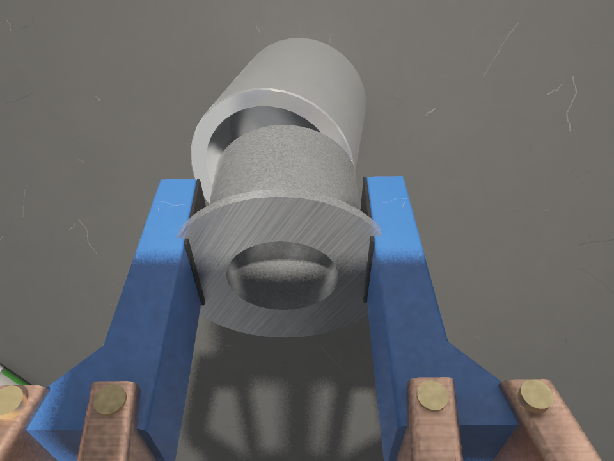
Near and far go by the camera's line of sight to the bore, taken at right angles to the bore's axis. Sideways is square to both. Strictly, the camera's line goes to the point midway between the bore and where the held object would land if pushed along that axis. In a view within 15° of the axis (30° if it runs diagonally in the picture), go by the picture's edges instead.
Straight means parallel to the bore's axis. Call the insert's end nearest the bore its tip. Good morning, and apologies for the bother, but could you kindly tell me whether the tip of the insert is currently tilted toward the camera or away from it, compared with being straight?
Toward

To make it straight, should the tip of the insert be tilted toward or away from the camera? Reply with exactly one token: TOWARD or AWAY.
AWAY

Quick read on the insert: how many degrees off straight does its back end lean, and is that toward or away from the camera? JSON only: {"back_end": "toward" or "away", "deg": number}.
{"back_end": "away", "deg": 9}

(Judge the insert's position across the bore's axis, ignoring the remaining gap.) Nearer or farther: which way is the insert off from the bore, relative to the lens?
Nearer

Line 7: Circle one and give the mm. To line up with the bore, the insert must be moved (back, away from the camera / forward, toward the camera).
Back, away from the camera, 5.0 mm

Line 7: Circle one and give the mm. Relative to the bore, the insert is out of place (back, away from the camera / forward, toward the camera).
Forward, toward the camera, 5.0 mm

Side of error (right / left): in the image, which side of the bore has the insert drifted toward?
Right

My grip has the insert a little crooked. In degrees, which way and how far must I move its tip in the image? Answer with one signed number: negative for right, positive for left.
-14°

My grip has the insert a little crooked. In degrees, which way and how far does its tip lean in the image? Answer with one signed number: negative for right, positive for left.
14°

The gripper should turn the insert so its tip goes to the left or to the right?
So the tip goes to the right.
